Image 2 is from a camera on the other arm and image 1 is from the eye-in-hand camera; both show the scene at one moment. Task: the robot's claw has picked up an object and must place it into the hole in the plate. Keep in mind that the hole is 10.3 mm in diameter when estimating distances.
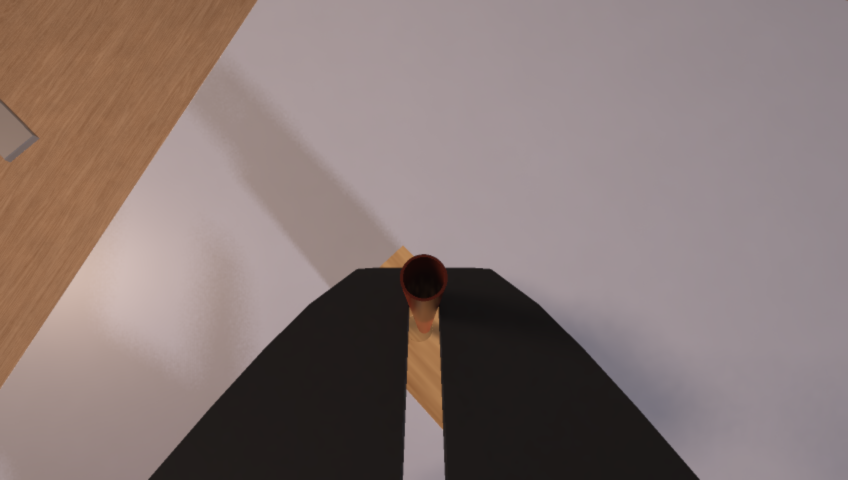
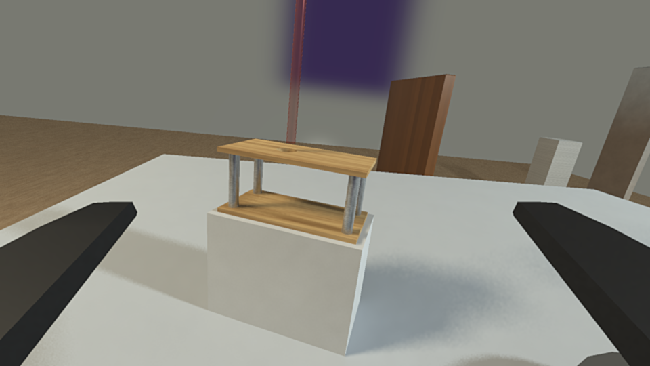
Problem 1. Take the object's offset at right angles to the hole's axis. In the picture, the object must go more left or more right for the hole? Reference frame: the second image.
More left

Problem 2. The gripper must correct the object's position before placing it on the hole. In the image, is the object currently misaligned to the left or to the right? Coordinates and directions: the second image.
To the right

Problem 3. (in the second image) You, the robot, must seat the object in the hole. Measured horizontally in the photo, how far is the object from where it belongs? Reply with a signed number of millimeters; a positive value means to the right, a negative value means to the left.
+2 mm

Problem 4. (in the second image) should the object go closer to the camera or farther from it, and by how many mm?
closer to the camera, 1 mm
